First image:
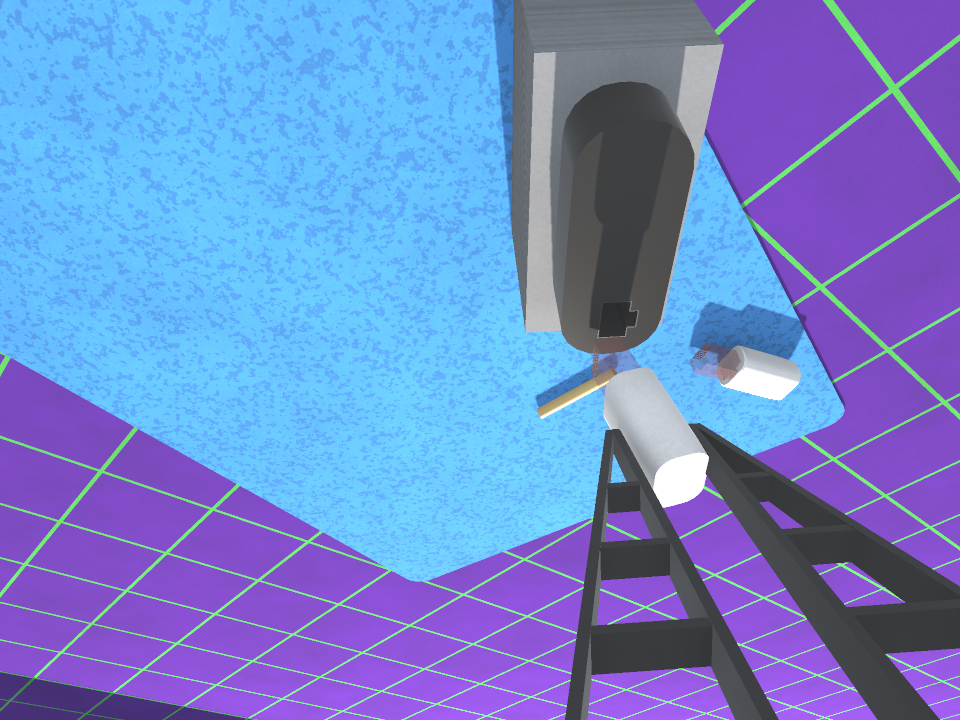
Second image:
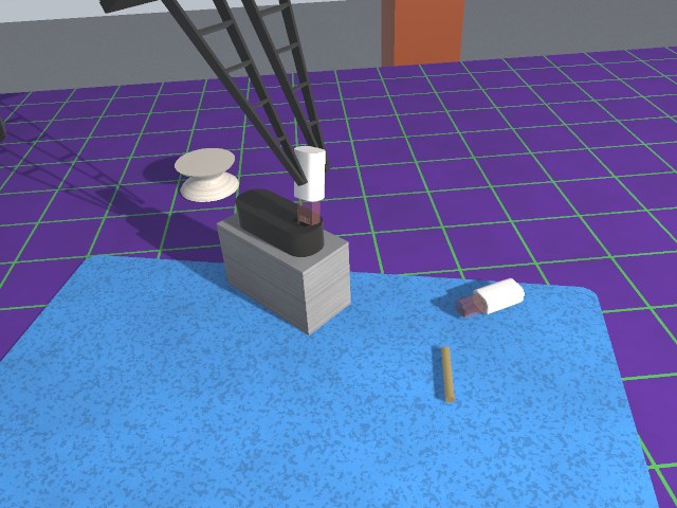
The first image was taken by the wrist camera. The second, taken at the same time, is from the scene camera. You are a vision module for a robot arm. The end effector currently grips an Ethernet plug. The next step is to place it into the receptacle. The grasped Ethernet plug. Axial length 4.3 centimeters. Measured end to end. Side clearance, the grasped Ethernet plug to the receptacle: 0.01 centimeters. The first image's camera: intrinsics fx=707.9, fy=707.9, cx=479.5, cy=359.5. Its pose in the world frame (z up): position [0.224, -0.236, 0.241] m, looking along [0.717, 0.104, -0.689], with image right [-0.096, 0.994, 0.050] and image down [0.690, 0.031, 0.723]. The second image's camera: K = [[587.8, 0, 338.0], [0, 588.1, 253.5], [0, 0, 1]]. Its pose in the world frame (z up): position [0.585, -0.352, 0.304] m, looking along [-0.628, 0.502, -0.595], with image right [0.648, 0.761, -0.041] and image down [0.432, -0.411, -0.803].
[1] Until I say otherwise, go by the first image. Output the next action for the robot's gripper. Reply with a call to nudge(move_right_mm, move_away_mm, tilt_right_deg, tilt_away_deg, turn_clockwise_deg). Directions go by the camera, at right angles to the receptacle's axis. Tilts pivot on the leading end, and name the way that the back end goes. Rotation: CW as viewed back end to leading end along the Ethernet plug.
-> nudge(4.6, -7.1, -13, 2, 2)

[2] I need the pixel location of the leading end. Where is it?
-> (604, 354)

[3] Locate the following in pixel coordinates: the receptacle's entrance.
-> (614, 319)

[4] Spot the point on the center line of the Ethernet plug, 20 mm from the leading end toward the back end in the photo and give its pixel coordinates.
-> (636, 408)

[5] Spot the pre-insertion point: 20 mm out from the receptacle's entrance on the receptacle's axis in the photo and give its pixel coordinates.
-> (629, 378)

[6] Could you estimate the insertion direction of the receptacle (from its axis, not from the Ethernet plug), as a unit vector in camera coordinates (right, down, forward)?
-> [-0.05, -0.72, 0.69]

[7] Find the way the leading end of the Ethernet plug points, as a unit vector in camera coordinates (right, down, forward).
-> [-0.25, -0.63, 0.73]

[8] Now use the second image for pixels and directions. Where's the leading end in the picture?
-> (308, 221)

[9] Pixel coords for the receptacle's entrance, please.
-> (302, 221)

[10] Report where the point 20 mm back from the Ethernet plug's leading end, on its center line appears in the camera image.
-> (309, 188)

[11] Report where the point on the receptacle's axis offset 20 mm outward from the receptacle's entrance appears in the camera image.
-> (299, 192)

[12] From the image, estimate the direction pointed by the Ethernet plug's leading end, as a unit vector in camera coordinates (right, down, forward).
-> [-0.03, 0.91, 0.41]

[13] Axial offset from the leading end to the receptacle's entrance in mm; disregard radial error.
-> 4 mm

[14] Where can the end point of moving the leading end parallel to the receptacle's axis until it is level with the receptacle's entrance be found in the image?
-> (309, 227)

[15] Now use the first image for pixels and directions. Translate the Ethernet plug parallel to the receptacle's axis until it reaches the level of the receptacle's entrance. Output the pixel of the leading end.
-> (601, 343)

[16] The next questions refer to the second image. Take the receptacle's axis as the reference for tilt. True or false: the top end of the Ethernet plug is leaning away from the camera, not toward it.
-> True

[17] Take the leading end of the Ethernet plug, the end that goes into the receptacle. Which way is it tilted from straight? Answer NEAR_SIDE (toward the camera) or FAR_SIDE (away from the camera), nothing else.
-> NEAR_SIDE

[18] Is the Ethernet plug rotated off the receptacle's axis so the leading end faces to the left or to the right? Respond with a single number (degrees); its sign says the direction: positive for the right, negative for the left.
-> -5

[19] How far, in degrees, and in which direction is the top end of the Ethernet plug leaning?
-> 5° to the right
